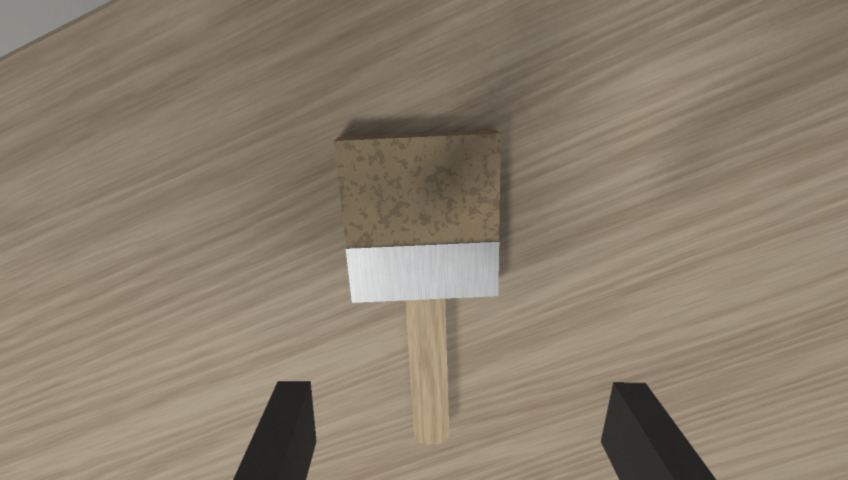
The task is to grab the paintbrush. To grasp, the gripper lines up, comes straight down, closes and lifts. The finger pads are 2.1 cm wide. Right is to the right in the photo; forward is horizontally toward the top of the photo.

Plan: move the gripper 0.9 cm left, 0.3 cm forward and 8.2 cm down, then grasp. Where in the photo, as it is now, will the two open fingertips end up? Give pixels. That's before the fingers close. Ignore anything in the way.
[334, 270] and [512, 271]

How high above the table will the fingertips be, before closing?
0.7 cm

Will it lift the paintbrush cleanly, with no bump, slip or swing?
Yes

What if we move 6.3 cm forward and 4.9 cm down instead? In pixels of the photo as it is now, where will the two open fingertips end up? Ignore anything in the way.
[330, 148] and [574, 151]

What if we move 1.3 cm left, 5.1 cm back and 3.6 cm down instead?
[314, 445] and [517, 445]

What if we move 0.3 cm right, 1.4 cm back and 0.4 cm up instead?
[327, 460] and [614, 460]

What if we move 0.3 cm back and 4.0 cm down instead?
[340, 335] and [559, 336]
